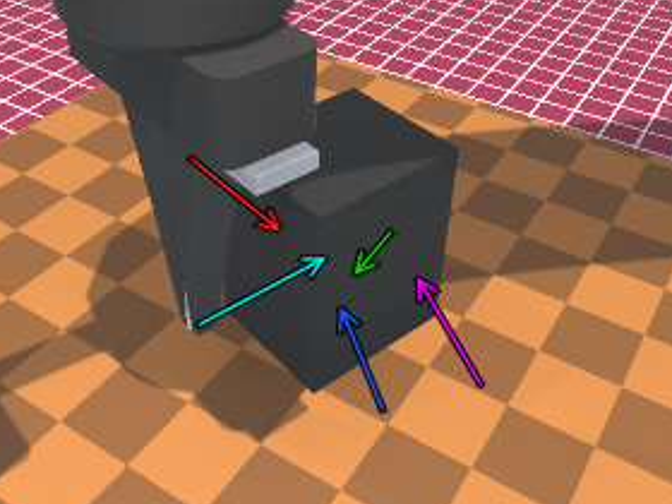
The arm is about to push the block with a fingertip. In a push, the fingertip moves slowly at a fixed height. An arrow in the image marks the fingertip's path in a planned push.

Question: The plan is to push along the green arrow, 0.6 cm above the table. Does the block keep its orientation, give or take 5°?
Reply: Yes.
